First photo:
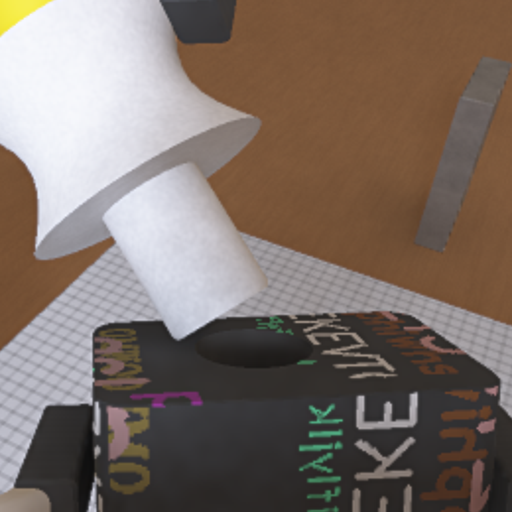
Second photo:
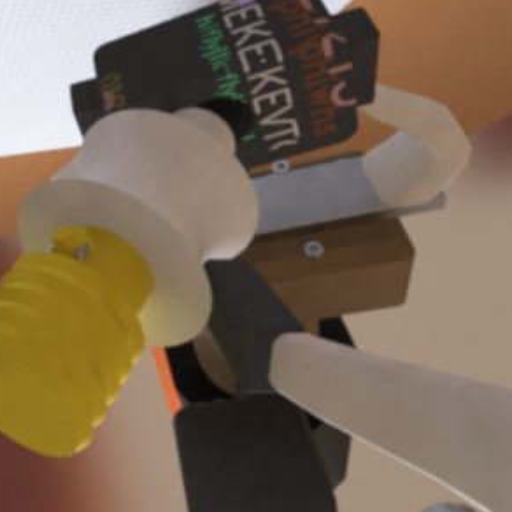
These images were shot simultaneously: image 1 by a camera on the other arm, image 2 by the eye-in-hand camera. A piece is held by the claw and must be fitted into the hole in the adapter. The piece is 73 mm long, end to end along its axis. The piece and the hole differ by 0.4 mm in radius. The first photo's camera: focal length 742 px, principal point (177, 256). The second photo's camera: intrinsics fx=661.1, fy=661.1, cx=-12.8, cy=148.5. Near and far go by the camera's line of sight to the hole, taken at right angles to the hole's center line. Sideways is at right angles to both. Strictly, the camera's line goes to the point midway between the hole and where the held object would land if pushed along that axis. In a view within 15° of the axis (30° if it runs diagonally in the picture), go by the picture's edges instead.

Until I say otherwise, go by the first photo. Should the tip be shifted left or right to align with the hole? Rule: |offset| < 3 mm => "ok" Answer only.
right
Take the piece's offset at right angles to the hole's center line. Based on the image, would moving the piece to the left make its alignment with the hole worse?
Yes
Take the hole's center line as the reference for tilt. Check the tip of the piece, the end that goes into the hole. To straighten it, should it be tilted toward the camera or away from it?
Away from it
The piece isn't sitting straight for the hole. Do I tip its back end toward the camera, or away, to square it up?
Toward
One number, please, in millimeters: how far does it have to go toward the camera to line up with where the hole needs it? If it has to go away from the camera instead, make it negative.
+1.7 mm
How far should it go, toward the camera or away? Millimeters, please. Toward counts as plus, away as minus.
+1.7 mm
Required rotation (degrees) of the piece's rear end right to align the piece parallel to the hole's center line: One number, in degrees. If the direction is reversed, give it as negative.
32
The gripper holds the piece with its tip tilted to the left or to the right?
The tip is tilted to the right.
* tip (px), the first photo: (223, 313)
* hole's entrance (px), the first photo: (253, 347)
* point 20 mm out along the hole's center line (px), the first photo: (255, 204)
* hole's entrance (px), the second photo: (215, 125)
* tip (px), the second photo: (199, 137)
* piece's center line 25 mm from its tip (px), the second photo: (150, 206)
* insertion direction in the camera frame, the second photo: [0.01, -0.72, 0.69]
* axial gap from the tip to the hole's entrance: 4.4 mm
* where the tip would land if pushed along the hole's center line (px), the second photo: (195, 123)
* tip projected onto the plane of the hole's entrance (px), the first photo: (222, 342)
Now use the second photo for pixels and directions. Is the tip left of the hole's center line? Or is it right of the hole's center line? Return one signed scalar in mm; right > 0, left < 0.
-3.9
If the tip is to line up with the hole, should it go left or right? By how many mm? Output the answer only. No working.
3.9 mm right
